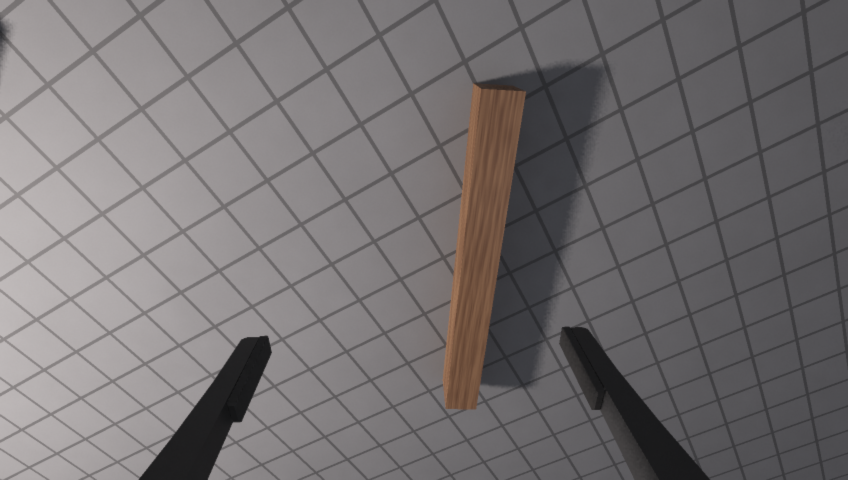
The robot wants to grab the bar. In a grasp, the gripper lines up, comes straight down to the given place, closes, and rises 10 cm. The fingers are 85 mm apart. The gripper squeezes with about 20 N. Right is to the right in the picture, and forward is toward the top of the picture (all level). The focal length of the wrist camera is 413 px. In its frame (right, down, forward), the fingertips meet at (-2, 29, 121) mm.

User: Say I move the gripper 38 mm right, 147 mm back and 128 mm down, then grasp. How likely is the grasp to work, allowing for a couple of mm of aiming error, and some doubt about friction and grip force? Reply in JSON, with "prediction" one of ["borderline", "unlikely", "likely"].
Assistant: {"prediction": "likely"}
